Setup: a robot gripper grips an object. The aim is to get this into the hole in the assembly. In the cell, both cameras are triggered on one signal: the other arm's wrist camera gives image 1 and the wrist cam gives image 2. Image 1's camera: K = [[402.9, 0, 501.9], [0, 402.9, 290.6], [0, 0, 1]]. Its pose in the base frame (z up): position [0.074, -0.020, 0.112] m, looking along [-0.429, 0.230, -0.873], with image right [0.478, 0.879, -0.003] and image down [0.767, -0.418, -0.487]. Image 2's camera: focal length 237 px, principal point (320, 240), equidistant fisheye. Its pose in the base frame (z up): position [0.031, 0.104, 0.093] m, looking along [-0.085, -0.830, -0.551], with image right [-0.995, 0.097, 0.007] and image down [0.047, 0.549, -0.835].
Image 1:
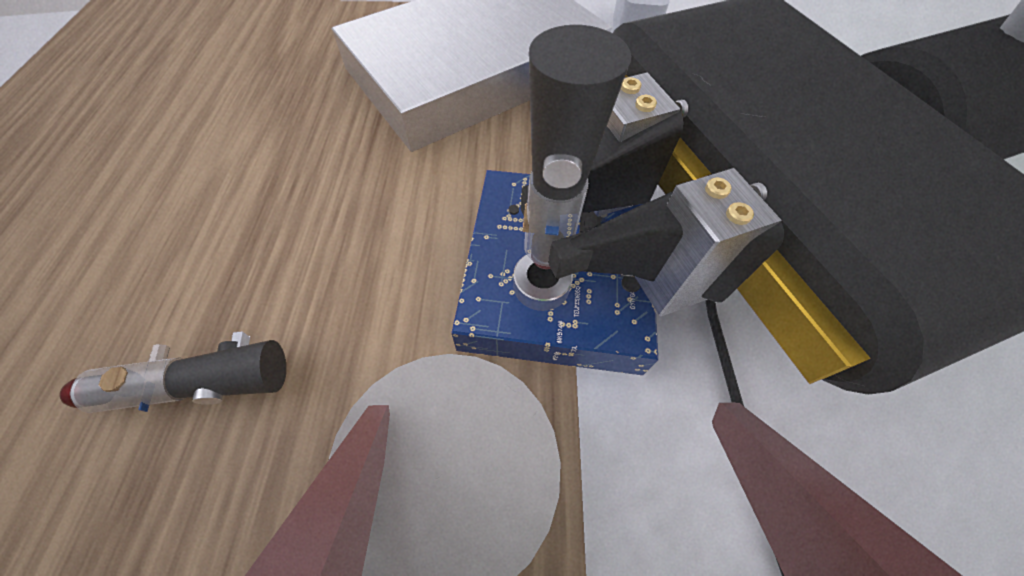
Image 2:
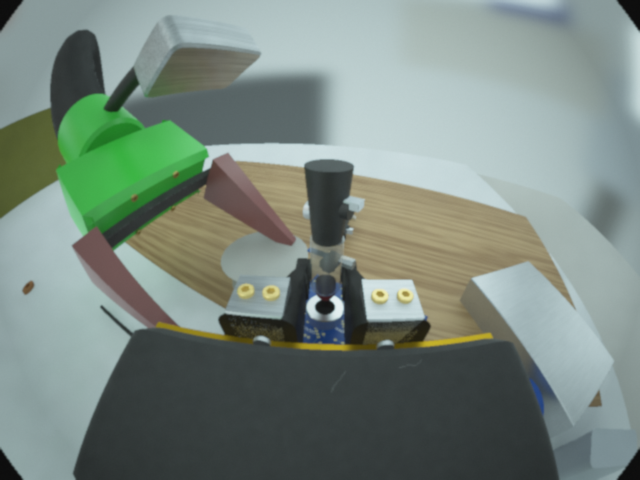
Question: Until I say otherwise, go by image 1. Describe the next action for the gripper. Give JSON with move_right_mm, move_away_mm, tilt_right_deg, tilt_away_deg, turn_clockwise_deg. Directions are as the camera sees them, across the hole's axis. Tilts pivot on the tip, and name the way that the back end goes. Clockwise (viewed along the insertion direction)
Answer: {"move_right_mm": 0.0, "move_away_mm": 0.0, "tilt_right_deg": 0, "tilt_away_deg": 0, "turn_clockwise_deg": 0}
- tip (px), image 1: (545, 258)
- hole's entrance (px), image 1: (543, 274)
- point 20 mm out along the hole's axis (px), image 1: (549, 237)
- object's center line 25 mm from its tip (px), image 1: (554, 204)
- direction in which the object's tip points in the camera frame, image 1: [0.00, 0.49, 0.87]
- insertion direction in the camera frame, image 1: [0.00, 0.49, 0.87]
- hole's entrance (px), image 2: (325, 306)
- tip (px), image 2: (325, 295)
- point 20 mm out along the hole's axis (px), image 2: (326, 278)
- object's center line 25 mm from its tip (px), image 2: (326, 254)
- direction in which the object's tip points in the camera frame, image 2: [-0.01, 0.83, 0.55]
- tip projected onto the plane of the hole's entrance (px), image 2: (325, 306)
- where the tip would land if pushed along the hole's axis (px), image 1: (543, 274)
